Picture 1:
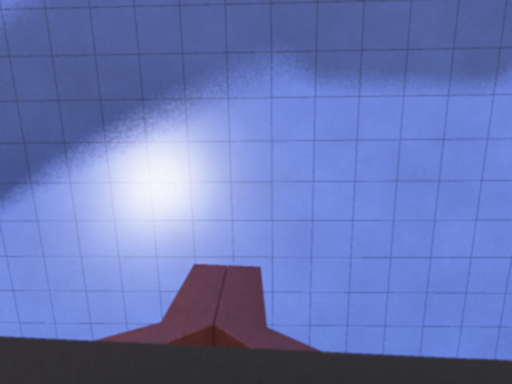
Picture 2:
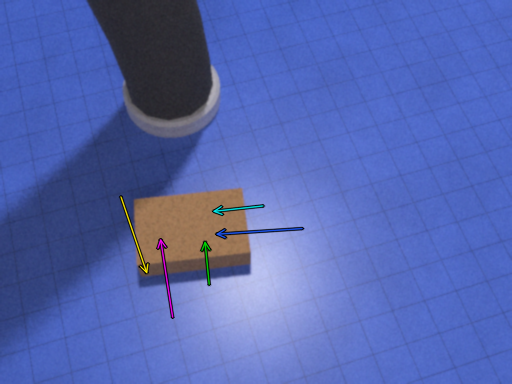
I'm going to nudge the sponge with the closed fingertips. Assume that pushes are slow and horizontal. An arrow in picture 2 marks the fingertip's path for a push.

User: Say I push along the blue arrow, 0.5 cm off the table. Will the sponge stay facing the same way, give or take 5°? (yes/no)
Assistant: yes

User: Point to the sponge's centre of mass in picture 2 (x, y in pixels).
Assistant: (192, 231)
